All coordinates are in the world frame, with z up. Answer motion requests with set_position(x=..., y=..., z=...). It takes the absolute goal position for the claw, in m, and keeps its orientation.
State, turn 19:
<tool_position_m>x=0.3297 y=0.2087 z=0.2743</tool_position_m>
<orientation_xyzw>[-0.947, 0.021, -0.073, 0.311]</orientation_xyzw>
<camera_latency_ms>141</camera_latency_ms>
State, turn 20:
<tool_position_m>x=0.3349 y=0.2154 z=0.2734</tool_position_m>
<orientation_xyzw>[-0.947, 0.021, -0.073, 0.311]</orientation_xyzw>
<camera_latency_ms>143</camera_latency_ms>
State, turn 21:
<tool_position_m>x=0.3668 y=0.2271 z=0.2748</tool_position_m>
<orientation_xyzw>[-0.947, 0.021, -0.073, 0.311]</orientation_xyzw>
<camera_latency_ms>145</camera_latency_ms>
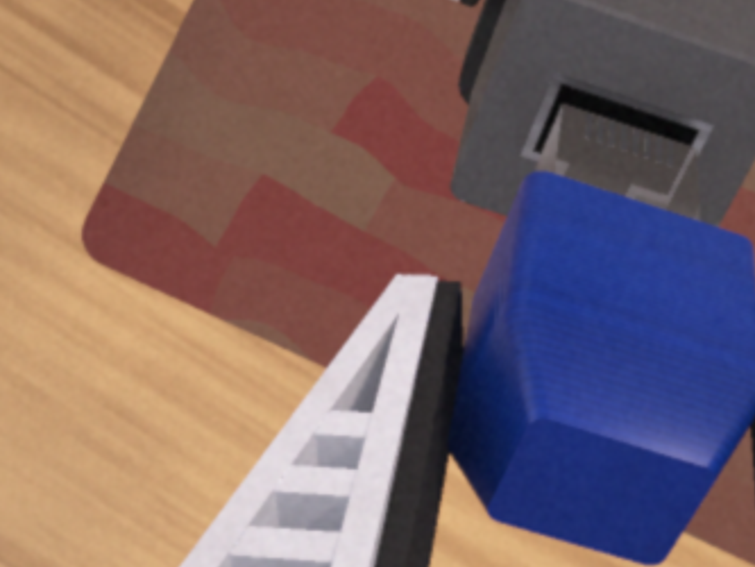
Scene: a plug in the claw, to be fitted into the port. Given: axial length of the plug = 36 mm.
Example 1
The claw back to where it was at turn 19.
set_position(x=0.3297, y=0.2087, z=0.2743)
